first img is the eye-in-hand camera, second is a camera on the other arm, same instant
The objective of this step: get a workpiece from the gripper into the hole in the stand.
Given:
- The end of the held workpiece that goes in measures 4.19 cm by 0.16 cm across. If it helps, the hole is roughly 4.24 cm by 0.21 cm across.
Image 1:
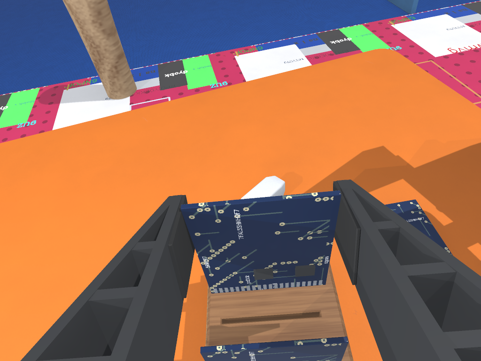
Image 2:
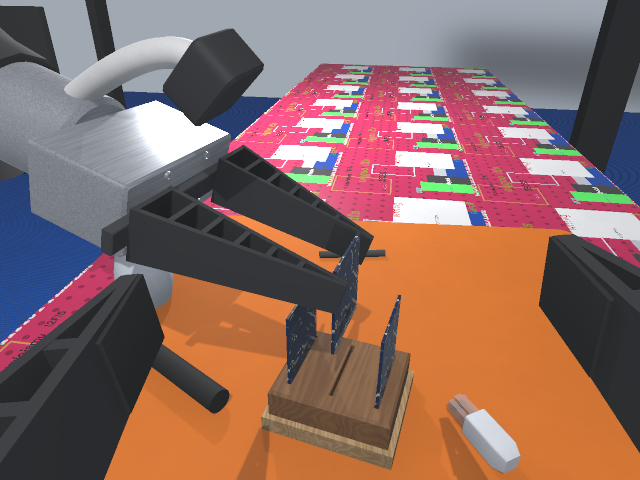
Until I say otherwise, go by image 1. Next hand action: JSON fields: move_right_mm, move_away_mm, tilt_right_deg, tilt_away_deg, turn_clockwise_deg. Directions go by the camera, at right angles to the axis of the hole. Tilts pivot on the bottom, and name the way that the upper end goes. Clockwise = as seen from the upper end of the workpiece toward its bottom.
{"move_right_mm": 0.0, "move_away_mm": 0.2, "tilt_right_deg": 0, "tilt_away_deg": 0, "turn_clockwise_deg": 0}
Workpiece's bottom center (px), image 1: [267, 287]
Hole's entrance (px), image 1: [270, 317]
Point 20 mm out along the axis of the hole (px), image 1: [268, 296]
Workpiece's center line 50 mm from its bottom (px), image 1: [259, 200]
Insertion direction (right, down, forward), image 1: [0.09, 0.69, 0.72]
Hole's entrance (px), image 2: [343, 368]
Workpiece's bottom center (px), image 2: [344, 329]
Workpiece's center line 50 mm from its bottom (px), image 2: [347, 250]
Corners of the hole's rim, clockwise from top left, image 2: [351, 344], [354, 345], [333, 395], [329, 394]
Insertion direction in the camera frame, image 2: [-0.01, 0.88, 0.48]
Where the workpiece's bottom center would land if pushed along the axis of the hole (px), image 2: [342, 368]
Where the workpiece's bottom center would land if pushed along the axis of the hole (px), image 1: [270, 317]

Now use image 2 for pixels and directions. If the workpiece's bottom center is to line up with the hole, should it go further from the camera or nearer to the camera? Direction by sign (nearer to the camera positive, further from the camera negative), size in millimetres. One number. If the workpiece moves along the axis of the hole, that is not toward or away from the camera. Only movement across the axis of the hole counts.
0
